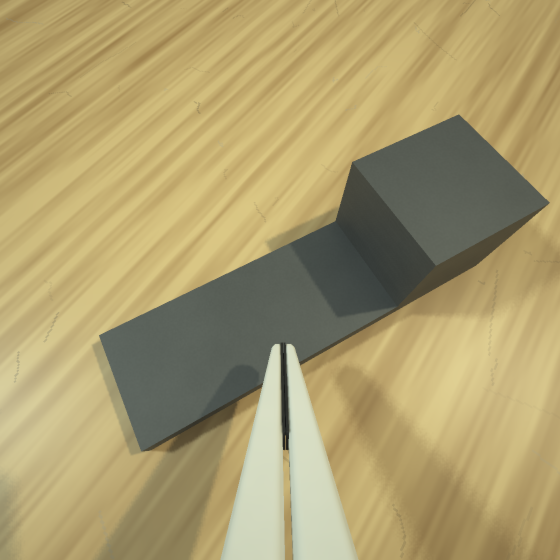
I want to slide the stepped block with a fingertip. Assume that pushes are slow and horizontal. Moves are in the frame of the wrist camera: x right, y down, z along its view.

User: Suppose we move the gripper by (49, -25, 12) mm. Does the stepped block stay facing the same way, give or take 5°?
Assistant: No
